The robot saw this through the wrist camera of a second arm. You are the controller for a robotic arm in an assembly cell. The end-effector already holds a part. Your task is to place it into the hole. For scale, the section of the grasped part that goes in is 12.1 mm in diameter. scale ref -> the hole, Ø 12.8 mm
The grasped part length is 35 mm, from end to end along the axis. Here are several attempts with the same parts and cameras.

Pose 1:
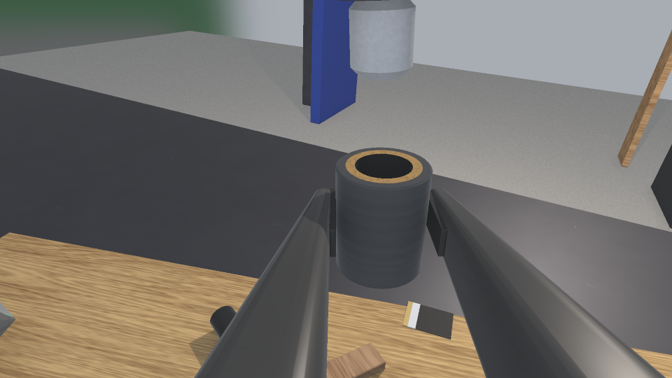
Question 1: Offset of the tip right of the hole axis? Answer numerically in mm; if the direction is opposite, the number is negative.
-1.5
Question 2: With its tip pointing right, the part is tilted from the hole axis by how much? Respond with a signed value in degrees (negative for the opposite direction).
2
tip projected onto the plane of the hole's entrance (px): [376, 166]
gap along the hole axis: 19.8 mm

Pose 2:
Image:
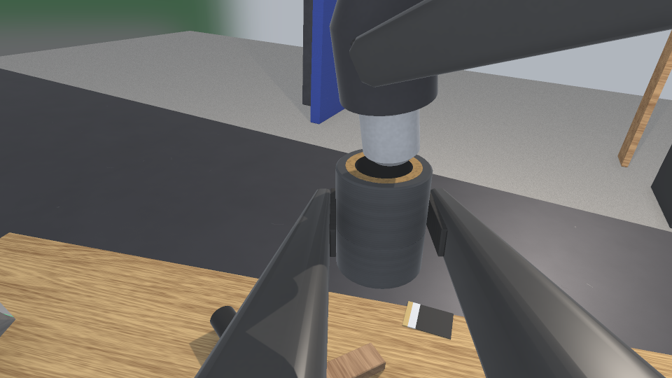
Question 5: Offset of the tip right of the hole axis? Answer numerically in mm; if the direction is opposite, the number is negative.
1.6
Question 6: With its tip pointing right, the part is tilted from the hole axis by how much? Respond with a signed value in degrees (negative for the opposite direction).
6
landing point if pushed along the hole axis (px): [390, 166]
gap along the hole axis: 2.7 mm

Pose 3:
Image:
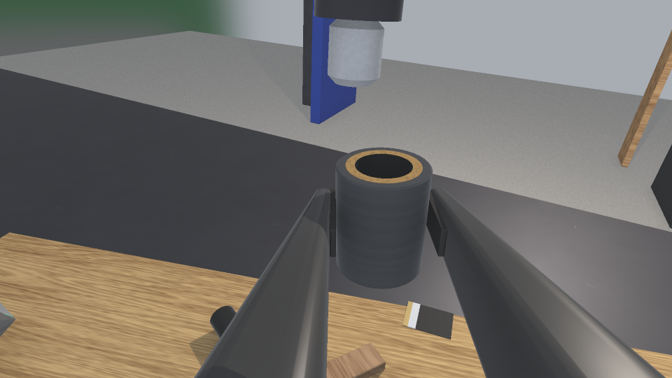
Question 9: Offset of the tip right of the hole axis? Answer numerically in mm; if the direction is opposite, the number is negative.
-7.5
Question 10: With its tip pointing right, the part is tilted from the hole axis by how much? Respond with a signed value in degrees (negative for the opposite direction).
-3
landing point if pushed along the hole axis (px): [352, 142]
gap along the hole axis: 14.8 mm

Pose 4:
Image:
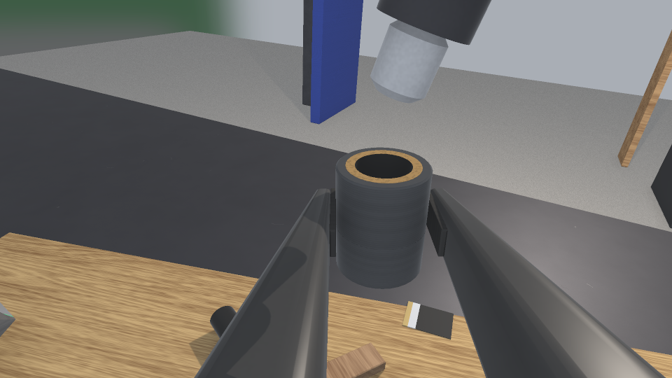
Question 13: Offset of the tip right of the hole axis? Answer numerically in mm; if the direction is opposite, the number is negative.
1.4
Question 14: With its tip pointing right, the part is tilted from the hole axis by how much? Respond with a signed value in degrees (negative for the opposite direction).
-19
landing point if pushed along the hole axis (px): [390, 161]
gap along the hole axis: 15.4 mm

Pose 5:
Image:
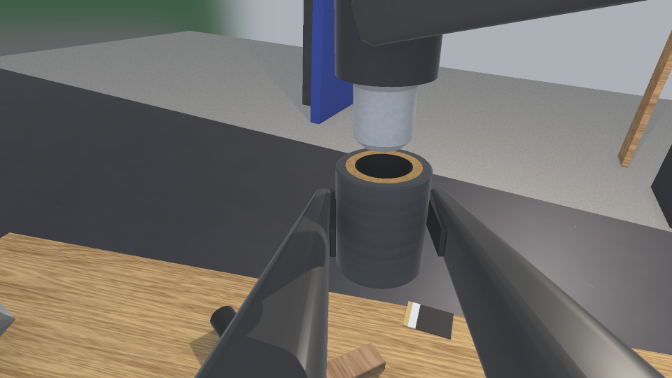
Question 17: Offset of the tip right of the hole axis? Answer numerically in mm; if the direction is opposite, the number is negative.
-0.6
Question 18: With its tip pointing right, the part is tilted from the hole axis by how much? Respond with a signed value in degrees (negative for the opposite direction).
0
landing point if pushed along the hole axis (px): [380, 174]
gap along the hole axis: 6.9 mm

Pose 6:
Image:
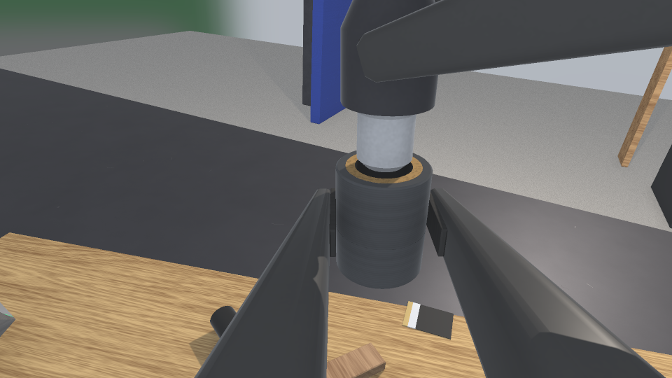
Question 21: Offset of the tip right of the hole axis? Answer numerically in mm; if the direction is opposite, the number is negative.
0.0
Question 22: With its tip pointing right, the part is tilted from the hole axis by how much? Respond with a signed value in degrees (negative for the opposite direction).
0
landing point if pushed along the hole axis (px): [383, 165]
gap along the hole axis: 0.4 mm

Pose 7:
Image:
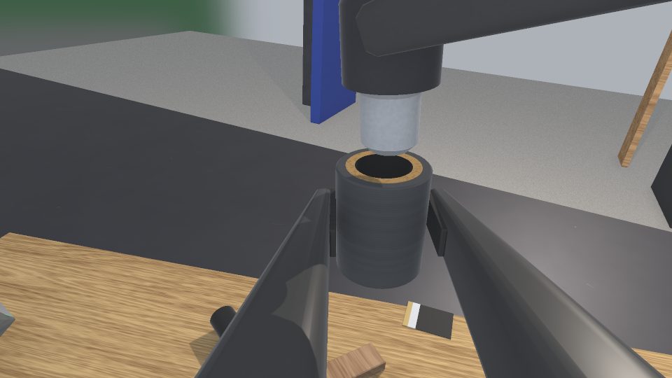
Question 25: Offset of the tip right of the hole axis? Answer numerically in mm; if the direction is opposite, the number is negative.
0.9
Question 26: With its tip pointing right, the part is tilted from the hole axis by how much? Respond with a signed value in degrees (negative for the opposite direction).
2
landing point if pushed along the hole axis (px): [387, 168]
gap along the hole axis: 4.9 mm
